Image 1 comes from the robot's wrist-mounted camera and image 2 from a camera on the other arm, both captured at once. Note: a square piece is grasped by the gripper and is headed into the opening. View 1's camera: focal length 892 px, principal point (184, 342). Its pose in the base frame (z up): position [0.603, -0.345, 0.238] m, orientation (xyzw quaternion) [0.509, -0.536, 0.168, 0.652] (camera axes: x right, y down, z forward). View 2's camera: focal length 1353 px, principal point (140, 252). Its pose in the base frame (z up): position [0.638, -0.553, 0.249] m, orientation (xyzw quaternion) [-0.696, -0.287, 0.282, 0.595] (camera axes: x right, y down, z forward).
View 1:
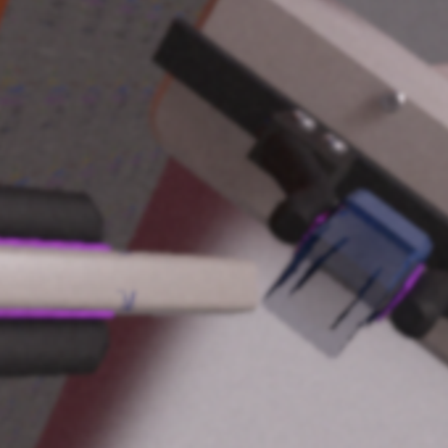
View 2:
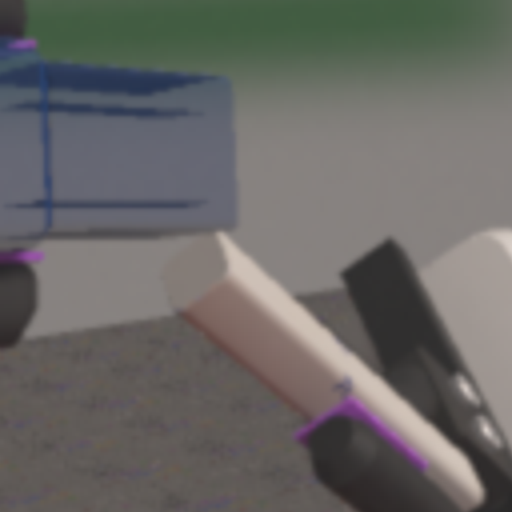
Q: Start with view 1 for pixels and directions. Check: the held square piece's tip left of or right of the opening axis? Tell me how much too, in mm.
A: 11 mm left

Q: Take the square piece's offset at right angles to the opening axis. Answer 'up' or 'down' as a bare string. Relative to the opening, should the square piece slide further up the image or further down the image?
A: down

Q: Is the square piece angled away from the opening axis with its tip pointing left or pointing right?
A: Right

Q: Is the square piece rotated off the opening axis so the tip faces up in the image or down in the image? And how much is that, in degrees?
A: 10 degrees down

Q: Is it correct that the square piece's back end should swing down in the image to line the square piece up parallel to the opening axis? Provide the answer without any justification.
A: Yes
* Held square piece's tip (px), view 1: (241, 287)
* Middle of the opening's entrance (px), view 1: (322, 297)
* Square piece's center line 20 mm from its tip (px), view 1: (126, 283)
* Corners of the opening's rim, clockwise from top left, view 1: (316, 256), (364, 293), (329, 336), (283, 301)
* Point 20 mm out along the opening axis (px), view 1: (284, 336)
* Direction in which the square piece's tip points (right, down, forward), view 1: [0.80, -0.01, 0.61]
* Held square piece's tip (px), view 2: (194, 268)
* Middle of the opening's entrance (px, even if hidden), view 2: (186, 161)
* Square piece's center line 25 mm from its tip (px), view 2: (329, 387)
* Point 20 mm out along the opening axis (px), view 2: (337, 166)
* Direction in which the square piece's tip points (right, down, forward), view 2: [-0.61, -0.53, -0.59]
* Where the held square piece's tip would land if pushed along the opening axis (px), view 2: (159, 269)
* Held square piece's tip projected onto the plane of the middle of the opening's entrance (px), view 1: (250, 280)
